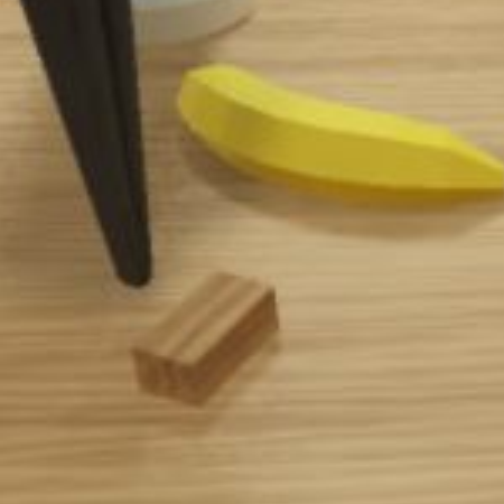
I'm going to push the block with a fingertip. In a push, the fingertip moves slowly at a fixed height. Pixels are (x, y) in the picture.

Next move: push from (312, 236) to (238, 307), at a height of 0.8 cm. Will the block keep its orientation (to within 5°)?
Yes
